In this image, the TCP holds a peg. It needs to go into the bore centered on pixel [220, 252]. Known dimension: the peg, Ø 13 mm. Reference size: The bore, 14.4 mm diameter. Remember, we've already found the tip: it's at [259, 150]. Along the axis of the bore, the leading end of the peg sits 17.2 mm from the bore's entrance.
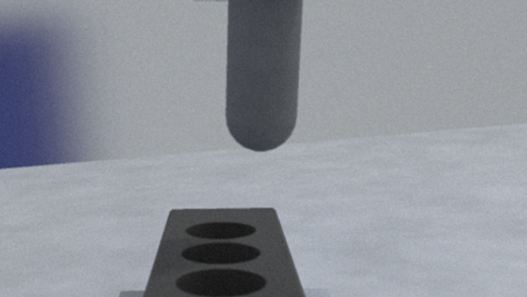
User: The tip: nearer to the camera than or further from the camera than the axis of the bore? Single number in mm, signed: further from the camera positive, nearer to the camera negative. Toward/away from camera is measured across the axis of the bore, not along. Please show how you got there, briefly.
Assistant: Tip at [259, 150], bore at [220, 252]
Gap along the axis ≈ 17.2 mm
Pushed straight in, it lands at [259, 240]
Its miss has a component of 11.9 px further from the camera
Scale that way ≈ 1.45 px/mm
Offset = 11.9 / 1.45 = 8.2 mm
Answer: 8.2
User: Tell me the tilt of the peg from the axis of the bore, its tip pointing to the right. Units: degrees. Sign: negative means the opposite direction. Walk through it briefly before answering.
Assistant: Tip at [259, 150]
20 mm back along its center line: [264, 38]
If it were straight, that would be at [259, 38]
The difference has a component of 3.9 px to the right
At about 5.67 px/mm, that's 3.9 / 5.67 = 0.7 mm
Its rear end leans asin(0.7 / 20) = 2° that way, so its tip points to the left
Answer: -2
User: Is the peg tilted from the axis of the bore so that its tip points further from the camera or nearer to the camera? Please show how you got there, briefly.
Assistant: If it were straight, the peg would be seen about 82° from end-on
It's seen about 81° from end-on
Its rear end leans 82 - 81 = 1° nearer to the camera, so its tip points further from the camera
Answer: further
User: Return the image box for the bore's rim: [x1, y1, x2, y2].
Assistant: [181, 242, 260, 264]
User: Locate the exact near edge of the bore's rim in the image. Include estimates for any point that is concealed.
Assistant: [219, 264]
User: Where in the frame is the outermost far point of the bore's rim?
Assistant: [221, 242]
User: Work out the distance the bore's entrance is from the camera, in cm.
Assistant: 12.8 cm
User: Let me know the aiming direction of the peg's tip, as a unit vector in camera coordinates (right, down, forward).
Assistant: [-0.01, 0.96, 0.28]
